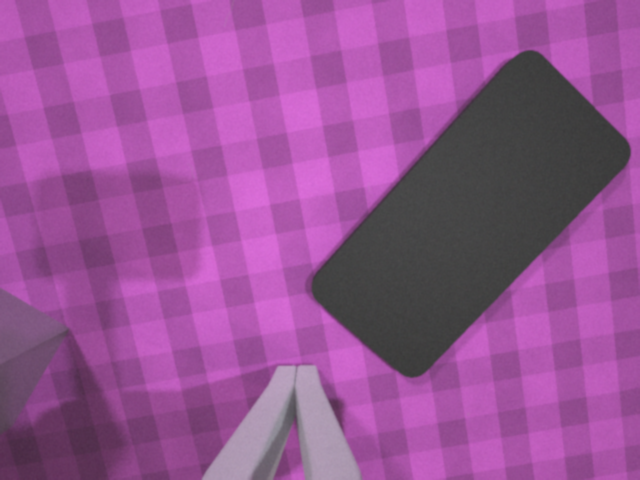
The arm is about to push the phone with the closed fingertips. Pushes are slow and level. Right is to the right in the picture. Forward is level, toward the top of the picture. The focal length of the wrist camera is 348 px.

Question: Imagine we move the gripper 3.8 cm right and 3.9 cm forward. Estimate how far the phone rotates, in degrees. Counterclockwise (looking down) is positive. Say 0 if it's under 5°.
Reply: 0
